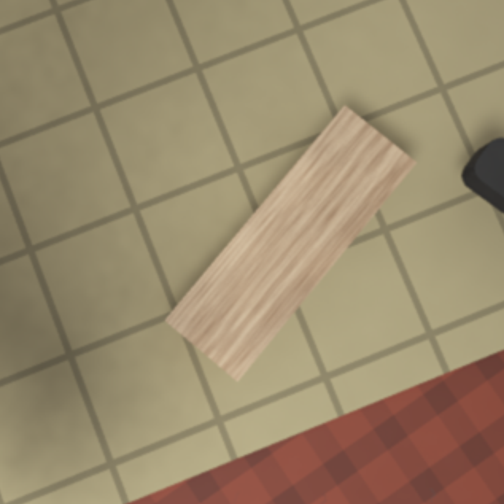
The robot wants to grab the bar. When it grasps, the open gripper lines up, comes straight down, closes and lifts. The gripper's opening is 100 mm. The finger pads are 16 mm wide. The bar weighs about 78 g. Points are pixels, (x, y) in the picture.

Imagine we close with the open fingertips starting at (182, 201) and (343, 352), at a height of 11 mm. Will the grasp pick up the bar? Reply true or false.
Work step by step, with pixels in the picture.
Way in: clear.
The fingers overlap it by 14 mm from their tips.
Width at the pads: 41 mm
Once gripped, the pads press on it head-on.
Weight: about 78 g
Center of mass: (287, 244), 19 mm horizontally from the middle of where it's gripped
The pads can hold that.
Answer: true
